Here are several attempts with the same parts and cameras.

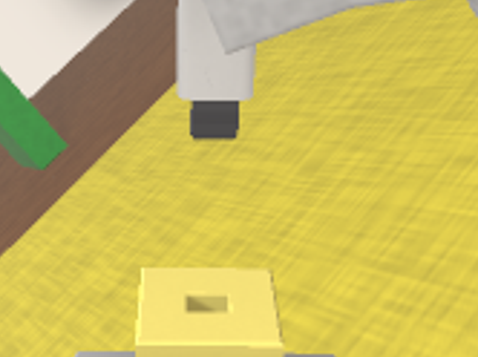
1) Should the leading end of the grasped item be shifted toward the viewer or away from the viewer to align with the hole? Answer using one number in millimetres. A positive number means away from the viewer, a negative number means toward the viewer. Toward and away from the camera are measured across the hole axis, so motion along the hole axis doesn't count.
0.0
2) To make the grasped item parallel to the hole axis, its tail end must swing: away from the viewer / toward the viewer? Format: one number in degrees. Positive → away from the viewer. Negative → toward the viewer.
0
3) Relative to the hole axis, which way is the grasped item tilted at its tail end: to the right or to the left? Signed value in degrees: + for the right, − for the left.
0
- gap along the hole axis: 24.3 mm

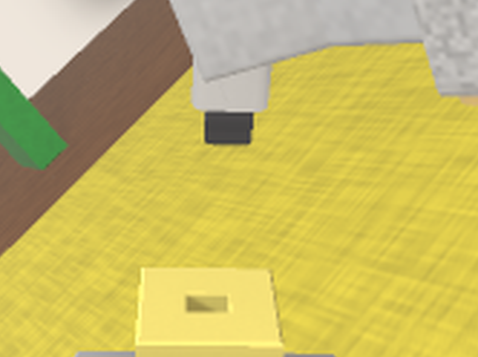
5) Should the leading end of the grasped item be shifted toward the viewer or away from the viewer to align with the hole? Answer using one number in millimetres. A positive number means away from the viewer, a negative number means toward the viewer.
-0.1
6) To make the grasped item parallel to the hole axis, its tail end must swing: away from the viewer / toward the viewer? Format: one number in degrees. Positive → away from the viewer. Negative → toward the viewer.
11
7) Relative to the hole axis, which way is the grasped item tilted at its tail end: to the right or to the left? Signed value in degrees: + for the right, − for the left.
1
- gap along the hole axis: 23.9 mm

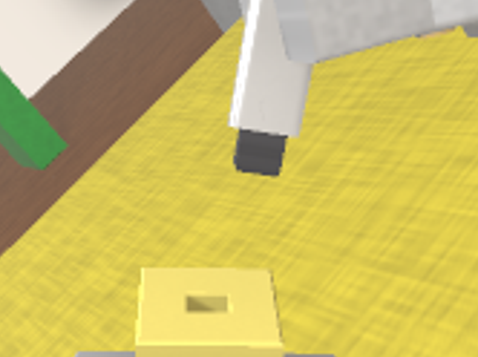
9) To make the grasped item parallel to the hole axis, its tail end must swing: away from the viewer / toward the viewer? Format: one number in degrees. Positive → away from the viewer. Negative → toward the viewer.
-20
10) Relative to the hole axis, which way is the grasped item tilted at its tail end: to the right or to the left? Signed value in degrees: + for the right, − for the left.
7
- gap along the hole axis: 19.4 mm

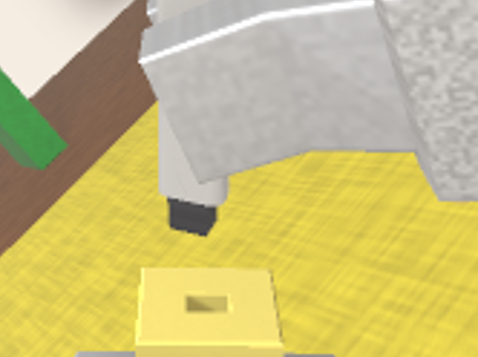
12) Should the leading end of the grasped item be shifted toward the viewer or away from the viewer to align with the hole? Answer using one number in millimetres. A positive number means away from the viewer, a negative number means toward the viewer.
-0.4
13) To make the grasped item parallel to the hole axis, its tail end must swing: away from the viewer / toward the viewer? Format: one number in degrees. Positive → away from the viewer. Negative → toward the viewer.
3
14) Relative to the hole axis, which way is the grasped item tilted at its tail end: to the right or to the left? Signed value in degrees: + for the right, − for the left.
0
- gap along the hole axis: 11.5 mm

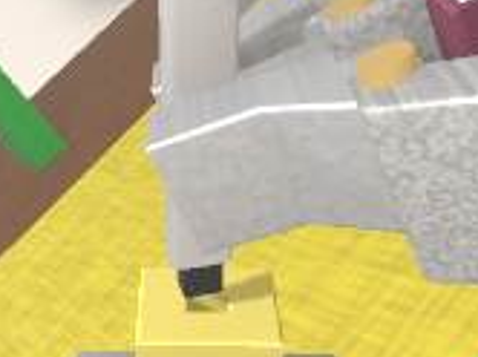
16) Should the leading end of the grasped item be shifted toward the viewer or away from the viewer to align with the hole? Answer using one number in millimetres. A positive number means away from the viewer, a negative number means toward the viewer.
0.5
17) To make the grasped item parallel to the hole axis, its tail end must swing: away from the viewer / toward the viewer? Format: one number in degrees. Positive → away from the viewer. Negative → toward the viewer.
0
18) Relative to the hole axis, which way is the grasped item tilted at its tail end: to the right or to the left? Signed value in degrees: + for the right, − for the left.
-1
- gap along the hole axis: 2.6 mm

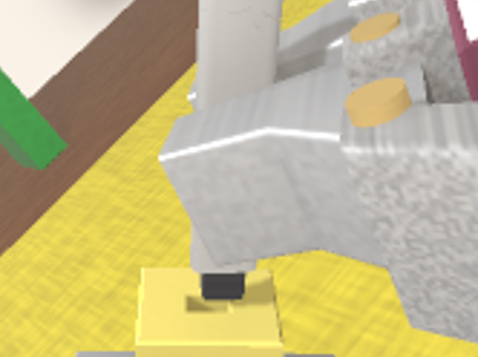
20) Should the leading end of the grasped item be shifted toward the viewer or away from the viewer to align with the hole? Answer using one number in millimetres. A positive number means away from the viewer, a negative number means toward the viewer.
0.4
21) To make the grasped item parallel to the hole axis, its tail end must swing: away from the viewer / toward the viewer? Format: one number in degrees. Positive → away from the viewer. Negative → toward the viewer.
3
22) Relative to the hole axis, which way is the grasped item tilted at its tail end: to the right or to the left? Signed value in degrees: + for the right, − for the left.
1
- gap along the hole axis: 1.9 mm

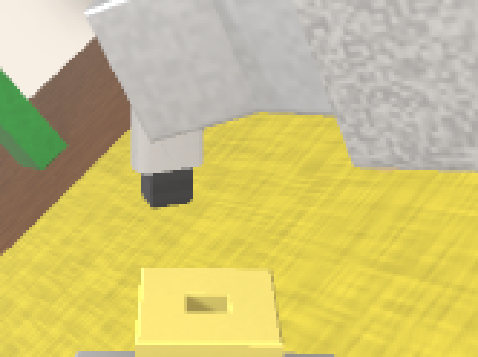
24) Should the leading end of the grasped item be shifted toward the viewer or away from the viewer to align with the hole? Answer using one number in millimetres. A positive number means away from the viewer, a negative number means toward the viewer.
0.3
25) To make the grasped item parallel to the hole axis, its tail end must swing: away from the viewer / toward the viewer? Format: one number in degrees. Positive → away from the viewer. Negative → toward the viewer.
-3
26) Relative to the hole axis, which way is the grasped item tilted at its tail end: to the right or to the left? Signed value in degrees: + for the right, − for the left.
1
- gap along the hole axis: 15.5 mm

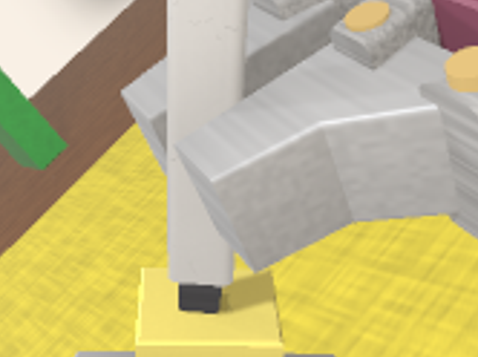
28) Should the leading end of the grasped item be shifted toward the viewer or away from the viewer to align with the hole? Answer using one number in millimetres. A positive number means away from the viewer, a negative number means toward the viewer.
1.0
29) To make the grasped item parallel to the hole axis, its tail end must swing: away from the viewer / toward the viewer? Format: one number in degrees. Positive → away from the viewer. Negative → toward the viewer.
0
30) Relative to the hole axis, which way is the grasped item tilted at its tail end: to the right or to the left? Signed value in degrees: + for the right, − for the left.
0
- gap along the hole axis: 0.2 mm
